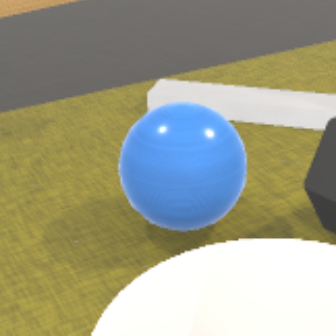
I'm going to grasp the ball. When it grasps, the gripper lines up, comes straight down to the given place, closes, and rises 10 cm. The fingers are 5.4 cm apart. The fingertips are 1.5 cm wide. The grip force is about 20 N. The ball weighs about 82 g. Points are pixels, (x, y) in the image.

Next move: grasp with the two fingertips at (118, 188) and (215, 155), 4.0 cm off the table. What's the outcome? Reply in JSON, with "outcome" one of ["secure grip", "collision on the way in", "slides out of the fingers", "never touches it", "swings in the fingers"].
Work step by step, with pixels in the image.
Way in: a finger hits the ball at (206, 111).
Answer: {"outcome": "collision on the way in"}
